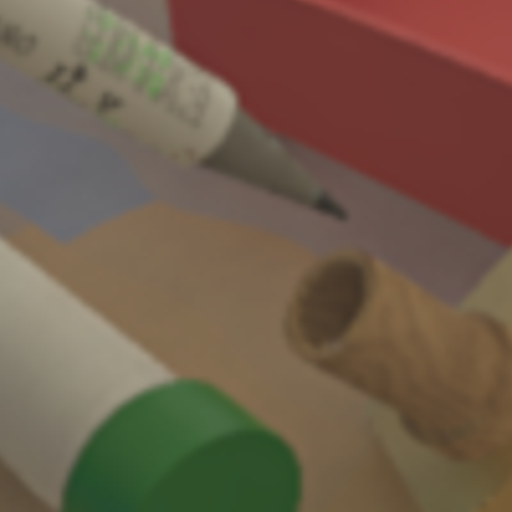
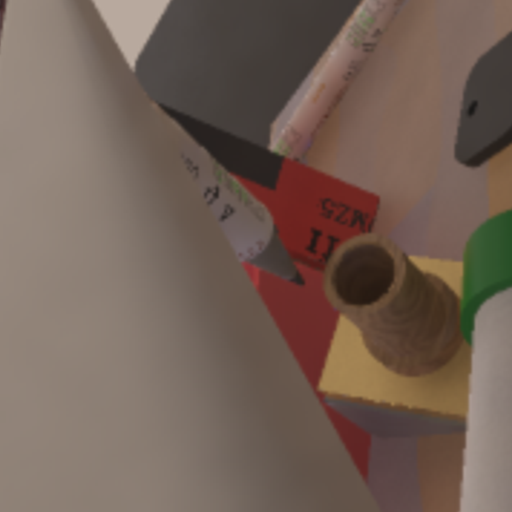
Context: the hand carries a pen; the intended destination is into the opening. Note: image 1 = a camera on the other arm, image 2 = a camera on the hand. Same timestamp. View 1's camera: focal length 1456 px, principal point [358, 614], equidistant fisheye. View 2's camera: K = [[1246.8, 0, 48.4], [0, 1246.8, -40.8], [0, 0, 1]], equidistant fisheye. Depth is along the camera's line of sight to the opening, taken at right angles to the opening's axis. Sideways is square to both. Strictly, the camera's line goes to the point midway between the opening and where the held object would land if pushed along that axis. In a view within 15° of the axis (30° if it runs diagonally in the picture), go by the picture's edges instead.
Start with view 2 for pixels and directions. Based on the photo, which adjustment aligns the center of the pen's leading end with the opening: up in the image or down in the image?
up
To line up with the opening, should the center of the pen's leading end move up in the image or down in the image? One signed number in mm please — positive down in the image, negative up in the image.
-7.9
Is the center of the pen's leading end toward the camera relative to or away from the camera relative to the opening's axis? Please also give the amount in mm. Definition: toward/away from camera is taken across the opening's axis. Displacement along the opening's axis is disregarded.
away, 5.3 mm
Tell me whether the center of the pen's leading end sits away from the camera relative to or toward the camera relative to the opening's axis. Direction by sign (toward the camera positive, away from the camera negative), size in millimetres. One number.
-5.3
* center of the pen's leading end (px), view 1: [345, 217]
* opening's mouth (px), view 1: [329, 303]
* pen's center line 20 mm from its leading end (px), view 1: [218, 135]
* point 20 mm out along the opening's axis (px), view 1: [201, 228]
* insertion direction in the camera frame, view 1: [0.67, 0.27, 0.70]
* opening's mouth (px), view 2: [363, 274]
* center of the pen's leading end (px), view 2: [302, 283]
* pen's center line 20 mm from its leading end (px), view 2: [250, 237]
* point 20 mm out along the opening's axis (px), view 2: [316, 227]
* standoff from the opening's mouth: 3.5 mm
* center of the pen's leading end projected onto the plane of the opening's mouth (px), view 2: [310, 290]
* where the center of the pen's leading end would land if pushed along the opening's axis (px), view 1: [365, 230]
